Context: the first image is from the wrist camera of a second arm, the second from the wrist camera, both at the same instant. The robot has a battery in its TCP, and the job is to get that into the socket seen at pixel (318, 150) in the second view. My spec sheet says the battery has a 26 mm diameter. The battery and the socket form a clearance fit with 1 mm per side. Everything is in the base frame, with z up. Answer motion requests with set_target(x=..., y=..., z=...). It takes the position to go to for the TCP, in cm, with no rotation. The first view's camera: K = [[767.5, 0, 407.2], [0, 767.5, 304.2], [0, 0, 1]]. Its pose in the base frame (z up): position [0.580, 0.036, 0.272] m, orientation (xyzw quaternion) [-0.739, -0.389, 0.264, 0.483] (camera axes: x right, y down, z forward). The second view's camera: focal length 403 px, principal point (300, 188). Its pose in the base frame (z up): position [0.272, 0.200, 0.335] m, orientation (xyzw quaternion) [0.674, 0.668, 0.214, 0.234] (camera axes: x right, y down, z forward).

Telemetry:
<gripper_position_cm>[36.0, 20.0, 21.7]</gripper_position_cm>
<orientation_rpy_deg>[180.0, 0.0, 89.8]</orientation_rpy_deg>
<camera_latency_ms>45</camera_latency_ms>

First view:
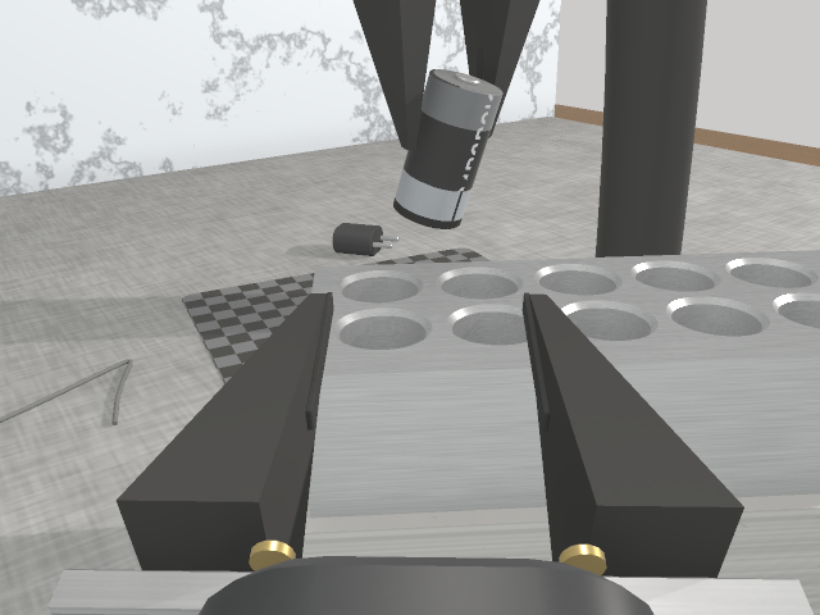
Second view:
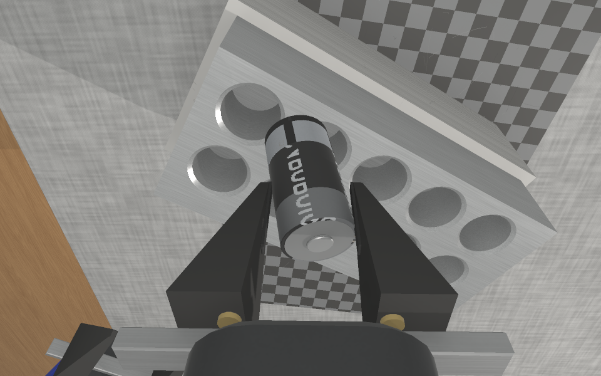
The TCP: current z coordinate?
21.7
